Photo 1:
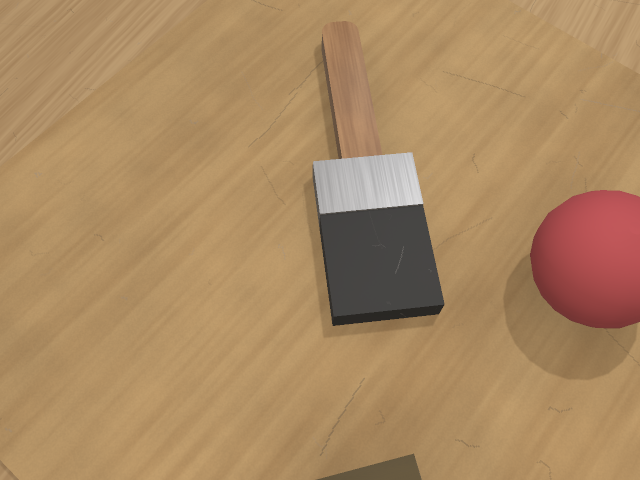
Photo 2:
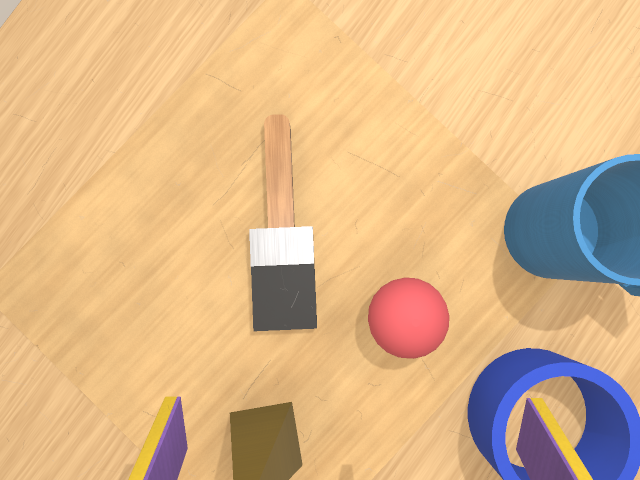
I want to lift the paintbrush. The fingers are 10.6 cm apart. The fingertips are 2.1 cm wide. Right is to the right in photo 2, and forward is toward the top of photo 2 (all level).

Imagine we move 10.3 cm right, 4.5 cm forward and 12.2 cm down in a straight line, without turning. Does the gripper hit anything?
Yes
